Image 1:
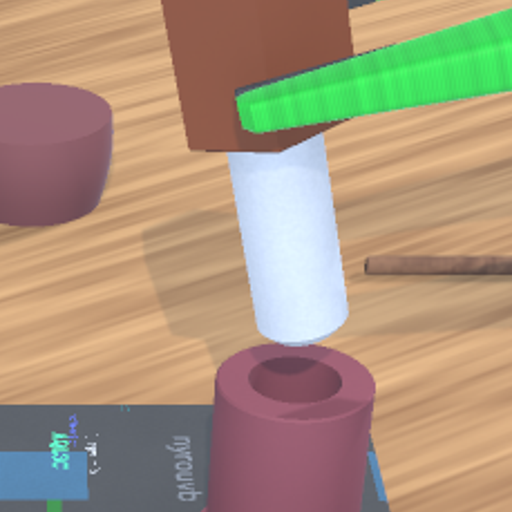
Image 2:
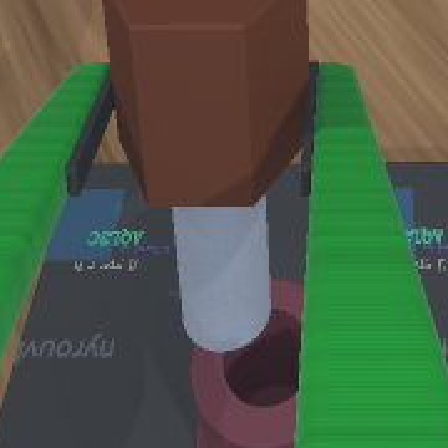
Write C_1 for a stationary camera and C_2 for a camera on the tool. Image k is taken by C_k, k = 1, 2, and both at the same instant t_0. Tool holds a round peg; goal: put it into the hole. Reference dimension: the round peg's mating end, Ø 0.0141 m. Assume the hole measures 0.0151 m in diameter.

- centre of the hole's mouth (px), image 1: (295, 379)
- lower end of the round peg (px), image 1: (304, 329)
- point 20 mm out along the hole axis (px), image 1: (305, 269)
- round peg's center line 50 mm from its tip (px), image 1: (256, 26)
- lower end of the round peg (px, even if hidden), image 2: (227, 318)
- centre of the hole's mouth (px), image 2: (267, 355)
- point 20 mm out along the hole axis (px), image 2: (260, 295)
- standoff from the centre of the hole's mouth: 12.5 mm
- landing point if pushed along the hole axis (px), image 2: (233, 354)
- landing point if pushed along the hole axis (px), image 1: (297, 397)

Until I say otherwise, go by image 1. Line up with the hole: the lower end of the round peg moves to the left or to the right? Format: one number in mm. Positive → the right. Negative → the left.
-0.7

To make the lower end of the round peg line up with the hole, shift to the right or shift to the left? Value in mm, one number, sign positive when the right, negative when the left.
-0.7

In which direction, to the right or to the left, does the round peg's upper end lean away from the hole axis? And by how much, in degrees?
left, 12°

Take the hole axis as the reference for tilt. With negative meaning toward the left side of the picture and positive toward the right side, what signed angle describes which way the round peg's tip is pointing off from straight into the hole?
+12°

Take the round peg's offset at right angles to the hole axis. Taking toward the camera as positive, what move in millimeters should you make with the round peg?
-5.7 mm
